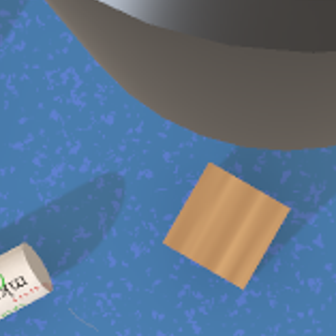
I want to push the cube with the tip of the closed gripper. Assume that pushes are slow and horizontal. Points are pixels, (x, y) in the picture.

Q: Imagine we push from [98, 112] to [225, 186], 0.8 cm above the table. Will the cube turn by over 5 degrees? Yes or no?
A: Yes

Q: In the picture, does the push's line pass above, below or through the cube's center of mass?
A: Above it

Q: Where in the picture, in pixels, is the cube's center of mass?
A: [228, 227]

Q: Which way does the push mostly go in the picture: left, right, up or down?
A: right
